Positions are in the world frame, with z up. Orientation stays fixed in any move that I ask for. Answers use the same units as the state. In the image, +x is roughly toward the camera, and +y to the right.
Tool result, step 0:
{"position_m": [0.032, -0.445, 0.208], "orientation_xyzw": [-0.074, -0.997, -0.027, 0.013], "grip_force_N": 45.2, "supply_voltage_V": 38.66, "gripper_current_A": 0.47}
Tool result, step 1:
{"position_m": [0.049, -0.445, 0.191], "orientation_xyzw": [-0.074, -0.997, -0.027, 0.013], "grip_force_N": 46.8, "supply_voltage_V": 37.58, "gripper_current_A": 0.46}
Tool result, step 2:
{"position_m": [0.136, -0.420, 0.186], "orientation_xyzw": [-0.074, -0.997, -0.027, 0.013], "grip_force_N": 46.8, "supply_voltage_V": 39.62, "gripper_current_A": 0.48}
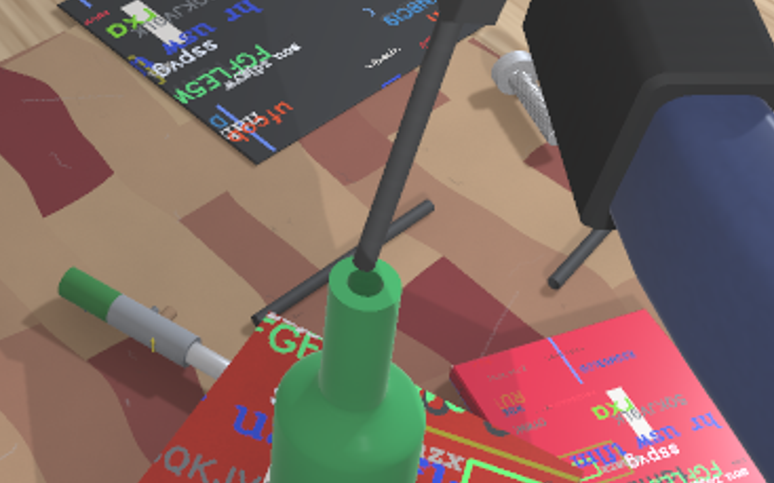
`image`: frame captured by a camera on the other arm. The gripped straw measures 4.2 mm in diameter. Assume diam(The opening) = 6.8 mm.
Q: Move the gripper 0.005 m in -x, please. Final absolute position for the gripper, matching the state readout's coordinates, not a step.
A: [0.131, -0.420, 0.186]

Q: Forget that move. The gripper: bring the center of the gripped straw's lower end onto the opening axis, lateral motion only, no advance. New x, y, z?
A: [0.135, -0.419, 0.186]
